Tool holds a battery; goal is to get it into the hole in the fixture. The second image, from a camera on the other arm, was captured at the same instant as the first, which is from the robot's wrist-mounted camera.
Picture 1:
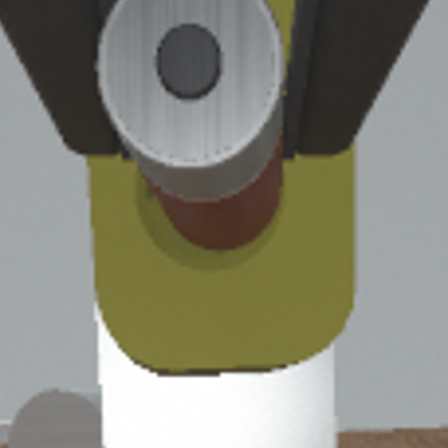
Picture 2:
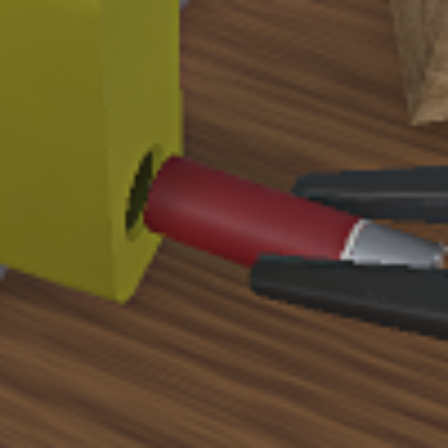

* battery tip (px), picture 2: (160, 192)
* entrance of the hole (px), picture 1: (210, 189)
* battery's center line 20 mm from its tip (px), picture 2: (265, 229)
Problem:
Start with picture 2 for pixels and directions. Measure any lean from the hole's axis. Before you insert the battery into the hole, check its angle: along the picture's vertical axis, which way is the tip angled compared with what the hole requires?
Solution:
Up
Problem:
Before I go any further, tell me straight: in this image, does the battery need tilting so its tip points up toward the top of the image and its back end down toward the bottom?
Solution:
No
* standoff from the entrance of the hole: 2.5 mm
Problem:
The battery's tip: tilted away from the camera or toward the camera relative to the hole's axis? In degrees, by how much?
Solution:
3.3° away
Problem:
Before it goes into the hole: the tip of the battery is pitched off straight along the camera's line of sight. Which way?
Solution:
Away from the lens
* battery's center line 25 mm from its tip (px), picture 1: (208, 138)
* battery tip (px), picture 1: (221, 185)
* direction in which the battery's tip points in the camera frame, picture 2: [-0.92, -0.26, 0.28]
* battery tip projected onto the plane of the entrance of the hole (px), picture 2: (147, 188)
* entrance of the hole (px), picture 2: (144, 192)
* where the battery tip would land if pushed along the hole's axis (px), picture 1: (220, 189)
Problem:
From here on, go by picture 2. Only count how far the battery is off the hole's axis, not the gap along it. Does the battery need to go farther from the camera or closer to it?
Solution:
Closer to the camera, by 0.8 mm.
